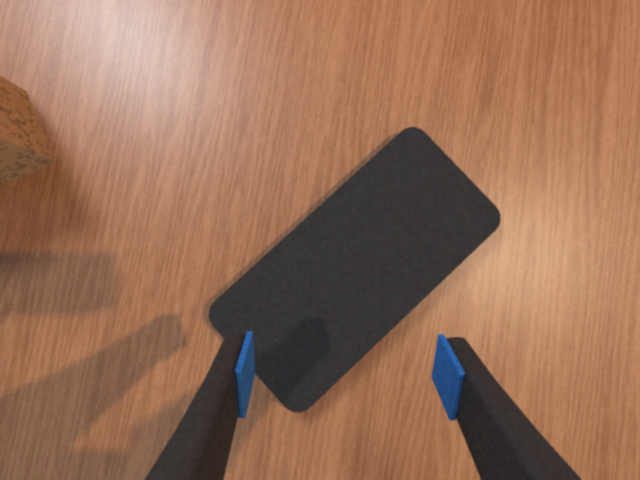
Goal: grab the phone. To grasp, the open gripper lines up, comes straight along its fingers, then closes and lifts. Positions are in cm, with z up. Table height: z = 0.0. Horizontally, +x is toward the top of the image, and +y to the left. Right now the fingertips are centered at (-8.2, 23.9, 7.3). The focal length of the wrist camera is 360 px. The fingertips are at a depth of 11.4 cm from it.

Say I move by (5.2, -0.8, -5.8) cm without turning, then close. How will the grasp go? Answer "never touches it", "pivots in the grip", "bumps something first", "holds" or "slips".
never touches it

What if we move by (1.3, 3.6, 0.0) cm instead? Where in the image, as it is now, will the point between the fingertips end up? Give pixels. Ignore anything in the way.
(231, 313)

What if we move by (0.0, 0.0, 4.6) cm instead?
(365, 413)
